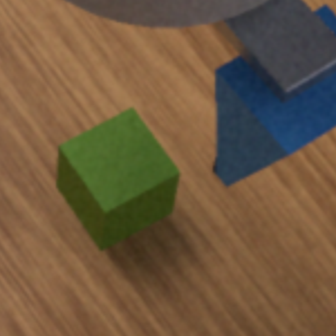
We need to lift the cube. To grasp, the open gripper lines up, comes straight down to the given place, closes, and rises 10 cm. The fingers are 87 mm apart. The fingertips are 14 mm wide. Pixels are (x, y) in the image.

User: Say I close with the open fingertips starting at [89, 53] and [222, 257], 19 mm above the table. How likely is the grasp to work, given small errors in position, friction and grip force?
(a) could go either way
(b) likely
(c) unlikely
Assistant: b
